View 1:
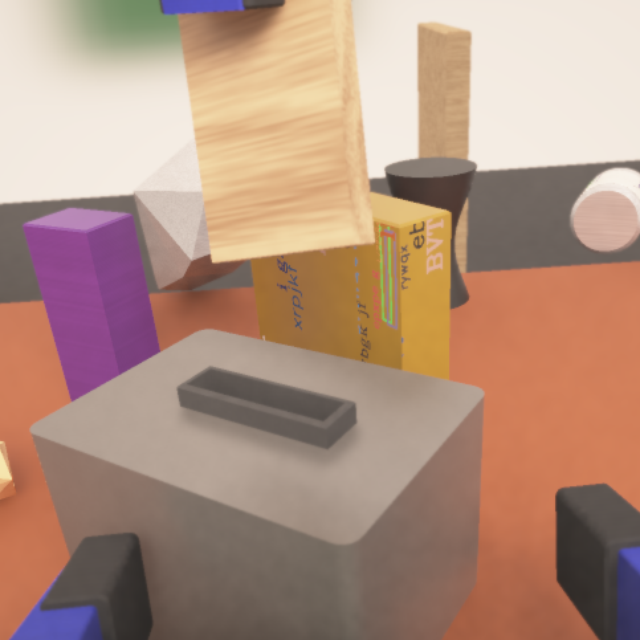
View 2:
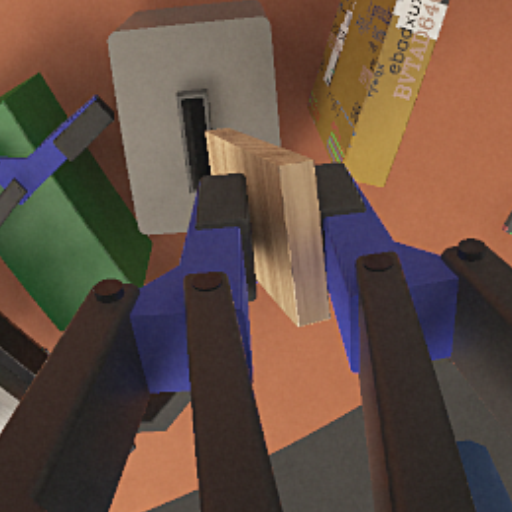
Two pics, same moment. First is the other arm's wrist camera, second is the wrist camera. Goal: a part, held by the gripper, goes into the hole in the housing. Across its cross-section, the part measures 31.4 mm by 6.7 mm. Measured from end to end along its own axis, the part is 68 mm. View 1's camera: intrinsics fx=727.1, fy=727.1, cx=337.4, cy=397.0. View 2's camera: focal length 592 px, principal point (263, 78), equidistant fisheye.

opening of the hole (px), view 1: (262, 393)
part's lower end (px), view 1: (289, 254)
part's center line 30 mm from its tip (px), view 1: (268, 75)
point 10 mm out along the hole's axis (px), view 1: (256, 344)
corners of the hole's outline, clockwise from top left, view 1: (186, 384), (210, 368), (345, 402), (323, 421)
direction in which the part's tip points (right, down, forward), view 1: [0.11, 0.98, 0.18]
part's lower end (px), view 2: (223, 182)
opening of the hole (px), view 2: (197, 144)
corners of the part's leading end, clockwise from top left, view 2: (205, 131), (228, 127), (242, 231), (220, 236)
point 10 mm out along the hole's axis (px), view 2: (196, 156)
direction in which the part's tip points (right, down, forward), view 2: [-0.28, 0.00, 0.96]
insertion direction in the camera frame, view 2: [-0.06, -0.25, 0.97]
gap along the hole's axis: 24.8 mm
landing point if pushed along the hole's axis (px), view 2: (224, 151)
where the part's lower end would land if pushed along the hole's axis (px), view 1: (301, 377)
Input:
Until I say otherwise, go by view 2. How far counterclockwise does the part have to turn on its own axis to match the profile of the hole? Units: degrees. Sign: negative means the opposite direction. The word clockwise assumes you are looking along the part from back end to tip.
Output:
0
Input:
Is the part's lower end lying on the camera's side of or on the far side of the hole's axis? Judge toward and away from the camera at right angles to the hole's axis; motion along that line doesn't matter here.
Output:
far side
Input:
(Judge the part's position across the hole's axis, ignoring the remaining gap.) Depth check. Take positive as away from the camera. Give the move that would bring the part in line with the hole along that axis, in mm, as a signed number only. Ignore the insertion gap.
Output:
-1.7
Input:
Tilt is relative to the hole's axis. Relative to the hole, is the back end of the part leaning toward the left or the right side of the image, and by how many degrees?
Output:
Toward the right side, 12 degrees
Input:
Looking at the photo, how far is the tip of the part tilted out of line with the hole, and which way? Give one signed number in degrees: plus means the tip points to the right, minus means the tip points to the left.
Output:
-12°
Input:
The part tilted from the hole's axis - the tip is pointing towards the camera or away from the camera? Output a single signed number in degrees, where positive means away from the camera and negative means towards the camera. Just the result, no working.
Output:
+15
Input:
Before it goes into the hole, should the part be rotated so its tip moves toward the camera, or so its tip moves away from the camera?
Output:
It should be rotated so its tip moves toward the camera.
